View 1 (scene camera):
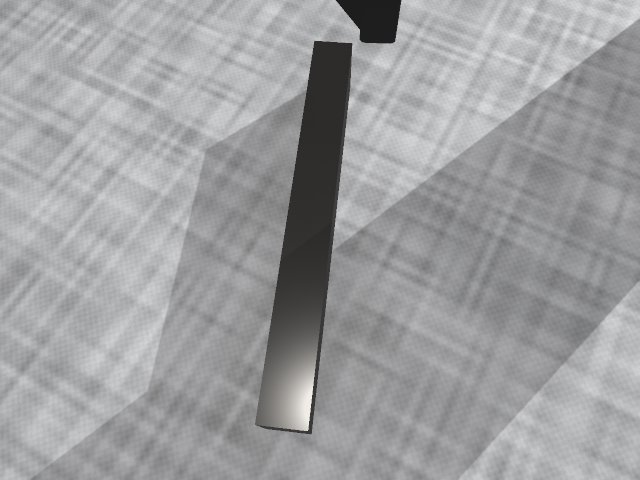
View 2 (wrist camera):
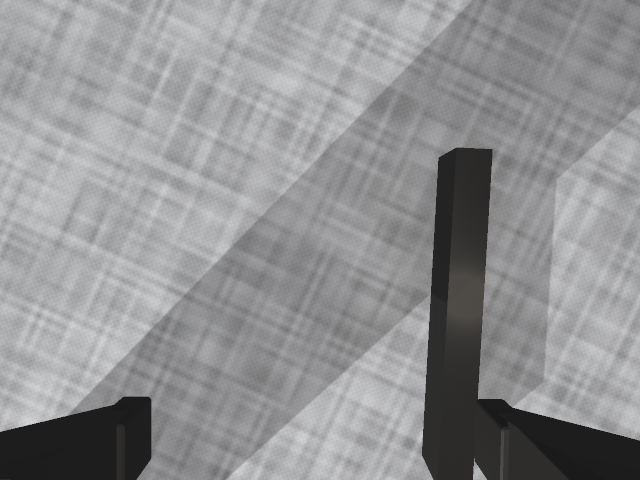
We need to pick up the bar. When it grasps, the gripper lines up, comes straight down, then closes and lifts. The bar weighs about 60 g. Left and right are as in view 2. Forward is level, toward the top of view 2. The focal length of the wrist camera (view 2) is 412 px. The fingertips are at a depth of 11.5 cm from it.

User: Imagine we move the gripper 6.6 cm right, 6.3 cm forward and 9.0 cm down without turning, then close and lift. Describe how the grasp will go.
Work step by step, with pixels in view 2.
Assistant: Open fingertips: (358, 212) and (539, 214)
Their height above the table: 0.6 cm
Way in: clear.
The fingers overlap it by 2.1 cm from their tips.
Width at the pads: 1.5 cm
Once gripped, the pads press on it head-on.
Weight: about 60 g
Center of mass: (454, 314), 4.9 cm horizontally from the middle of where it's gripped
The pads can hold that.
Answer: It's held firmly, and lifts cleanly.
